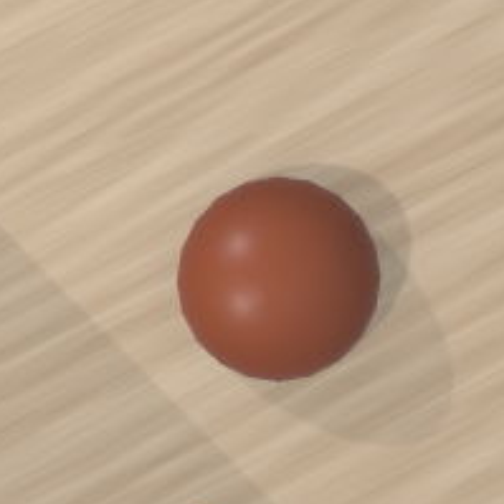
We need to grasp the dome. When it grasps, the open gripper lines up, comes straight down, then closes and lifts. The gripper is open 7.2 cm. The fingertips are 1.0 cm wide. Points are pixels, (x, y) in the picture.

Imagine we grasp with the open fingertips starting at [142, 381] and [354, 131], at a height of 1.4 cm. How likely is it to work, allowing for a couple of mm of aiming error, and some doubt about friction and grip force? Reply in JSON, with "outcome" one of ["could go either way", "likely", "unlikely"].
{"outcome": "could go either way"}
